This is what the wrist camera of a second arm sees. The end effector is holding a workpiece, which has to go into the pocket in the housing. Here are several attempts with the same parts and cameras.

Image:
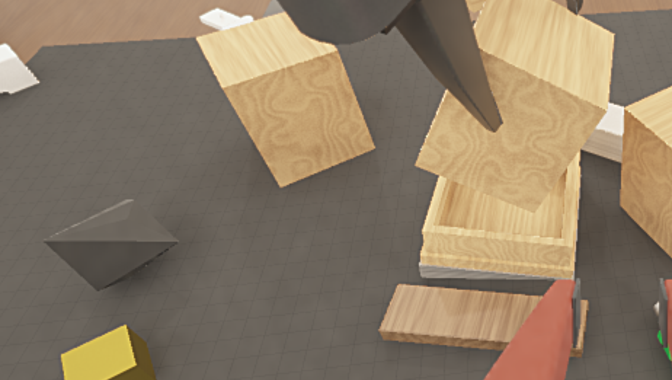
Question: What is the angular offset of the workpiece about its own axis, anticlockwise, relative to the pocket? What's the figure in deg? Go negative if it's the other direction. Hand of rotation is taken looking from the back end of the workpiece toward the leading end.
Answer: -2.3
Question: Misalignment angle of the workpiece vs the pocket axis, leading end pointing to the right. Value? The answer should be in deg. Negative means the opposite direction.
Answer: -20.6
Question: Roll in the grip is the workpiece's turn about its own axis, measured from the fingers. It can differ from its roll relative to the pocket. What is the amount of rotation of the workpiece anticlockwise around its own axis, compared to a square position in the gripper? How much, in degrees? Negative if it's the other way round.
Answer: +13.7
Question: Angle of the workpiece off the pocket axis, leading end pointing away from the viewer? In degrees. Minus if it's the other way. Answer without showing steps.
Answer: +3.5
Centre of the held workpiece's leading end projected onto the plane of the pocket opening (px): (489, 184)

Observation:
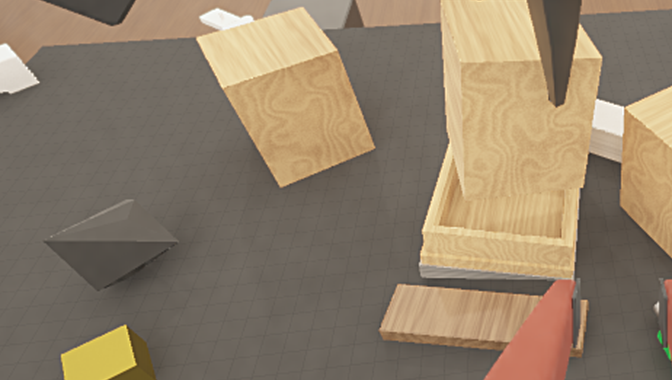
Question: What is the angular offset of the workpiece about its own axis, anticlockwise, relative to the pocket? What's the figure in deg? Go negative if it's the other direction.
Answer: +19.7
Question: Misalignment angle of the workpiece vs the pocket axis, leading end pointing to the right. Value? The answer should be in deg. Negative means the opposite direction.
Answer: -0.2
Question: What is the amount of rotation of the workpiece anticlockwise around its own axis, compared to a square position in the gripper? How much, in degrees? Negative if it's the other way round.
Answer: -15.9
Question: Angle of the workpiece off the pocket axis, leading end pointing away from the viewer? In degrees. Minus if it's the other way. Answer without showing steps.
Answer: -6.0
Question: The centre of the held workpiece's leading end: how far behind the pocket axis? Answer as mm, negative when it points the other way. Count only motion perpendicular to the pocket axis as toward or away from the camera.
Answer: +5
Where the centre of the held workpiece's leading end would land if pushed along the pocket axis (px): (512, 178)

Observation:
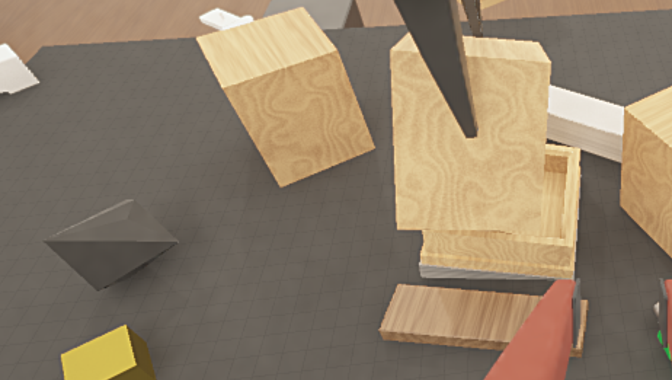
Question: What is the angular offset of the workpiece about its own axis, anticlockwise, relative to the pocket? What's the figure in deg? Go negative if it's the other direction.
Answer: +8.8
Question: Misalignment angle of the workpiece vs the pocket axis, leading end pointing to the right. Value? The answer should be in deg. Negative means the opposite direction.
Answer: -1.5
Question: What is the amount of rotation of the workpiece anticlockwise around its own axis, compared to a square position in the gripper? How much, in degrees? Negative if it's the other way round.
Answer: +1.0
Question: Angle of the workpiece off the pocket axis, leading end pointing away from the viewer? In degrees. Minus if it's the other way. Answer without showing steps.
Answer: -25.4
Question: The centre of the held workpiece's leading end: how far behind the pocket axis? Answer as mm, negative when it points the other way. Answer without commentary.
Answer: -28
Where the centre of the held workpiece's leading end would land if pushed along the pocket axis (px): (472, 230)

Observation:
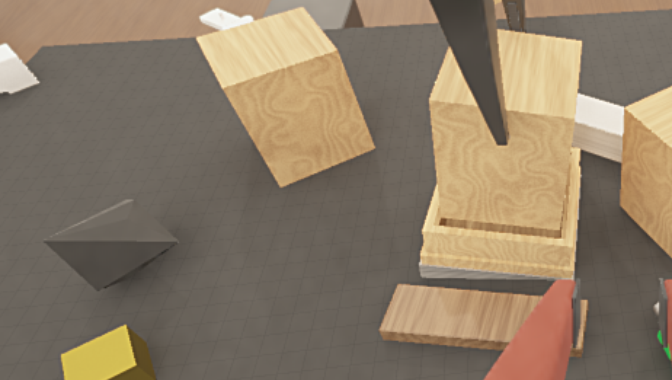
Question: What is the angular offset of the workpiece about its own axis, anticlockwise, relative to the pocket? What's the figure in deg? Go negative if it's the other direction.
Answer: 0.0
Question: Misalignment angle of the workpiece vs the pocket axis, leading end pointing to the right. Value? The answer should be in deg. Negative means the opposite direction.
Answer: 0.0
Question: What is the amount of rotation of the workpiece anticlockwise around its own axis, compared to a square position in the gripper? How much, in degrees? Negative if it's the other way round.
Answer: 0.0
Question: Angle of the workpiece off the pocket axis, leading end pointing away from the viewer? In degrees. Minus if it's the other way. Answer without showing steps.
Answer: 0.0
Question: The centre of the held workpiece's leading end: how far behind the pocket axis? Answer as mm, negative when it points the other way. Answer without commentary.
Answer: 0
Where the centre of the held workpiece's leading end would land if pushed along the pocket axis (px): (508, 185)

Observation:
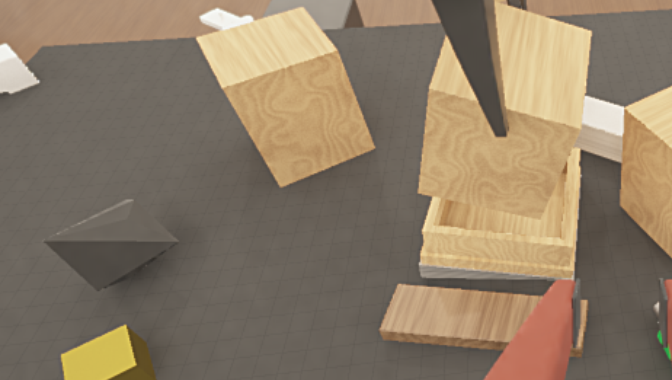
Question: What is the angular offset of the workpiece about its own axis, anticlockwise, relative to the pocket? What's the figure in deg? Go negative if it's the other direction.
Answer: 0.0
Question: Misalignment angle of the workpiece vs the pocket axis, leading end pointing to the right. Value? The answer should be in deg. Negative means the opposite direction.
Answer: -9.1
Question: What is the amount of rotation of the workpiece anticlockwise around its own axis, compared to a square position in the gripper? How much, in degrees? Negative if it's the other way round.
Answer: +0.8
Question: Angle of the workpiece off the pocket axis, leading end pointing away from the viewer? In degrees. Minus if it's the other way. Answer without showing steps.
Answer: +10.0
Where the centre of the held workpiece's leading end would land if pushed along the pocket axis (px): (490, 184)

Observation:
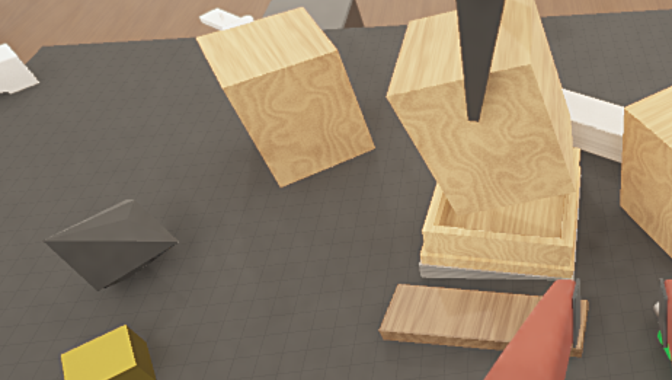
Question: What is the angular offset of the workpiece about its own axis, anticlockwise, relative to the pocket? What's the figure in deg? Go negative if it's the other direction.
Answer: +5.9
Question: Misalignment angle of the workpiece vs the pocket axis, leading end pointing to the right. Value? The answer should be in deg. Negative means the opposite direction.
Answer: +19.9
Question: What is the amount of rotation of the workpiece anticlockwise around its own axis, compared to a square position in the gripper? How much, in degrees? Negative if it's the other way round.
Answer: +1.0
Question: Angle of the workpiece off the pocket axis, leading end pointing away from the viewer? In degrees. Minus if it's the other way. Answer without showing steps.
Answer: -1.9
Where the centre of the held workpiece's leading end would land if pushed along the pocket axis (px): (516, 186)

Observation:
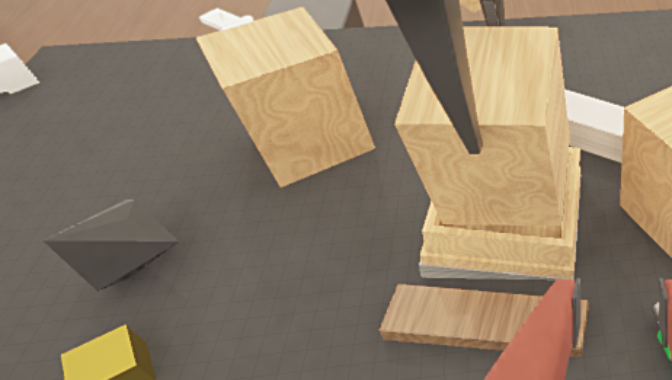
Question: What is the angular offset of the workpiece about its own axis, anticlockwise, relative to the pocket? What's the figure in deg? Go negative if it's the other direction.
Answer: -0.3
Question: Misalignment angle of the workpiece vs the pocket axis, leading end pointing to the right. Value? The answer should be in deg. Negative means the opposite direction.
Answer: +10.4
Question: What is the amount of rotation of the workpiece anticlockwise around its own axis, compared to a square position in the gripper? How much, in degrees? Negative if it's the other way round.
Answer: -0.7
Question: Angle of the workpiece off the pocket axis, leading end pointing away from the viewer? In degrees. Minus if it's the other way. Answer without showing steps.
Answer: +7.0
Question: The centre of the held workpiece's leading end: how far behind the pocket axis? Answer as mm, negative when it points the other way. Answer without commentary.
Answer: -3
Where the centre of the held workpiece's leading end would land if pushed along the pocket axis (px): (509, 189)

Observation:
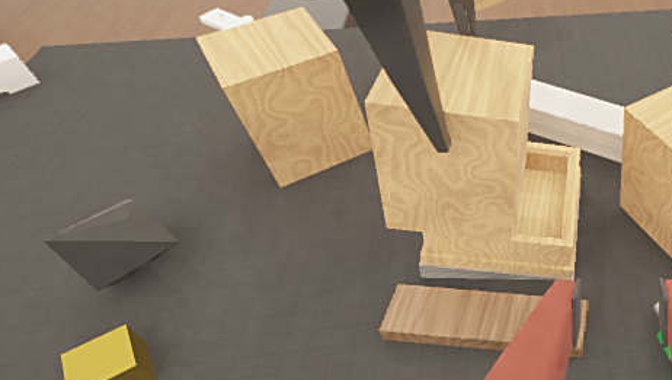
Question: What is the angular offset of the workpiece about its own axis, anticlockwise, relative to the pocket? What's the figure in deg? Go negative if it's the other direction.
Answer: 0.0
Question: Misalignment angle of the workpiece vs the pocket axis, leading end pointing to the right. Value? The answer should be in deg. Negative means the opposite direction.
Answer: -0.6
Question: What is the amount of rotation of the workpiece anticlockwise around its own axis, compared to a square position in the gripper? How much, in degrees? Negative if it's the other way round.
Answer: 0.0
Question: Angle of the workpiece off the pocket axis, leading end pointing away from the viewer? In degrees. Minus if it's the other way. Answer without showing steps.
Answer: -2.4
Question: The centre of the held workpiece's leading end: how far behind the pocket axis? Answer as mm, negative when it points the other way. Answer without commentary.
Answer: -7
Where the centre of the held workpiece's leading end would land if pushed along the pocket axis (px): (462, 196)
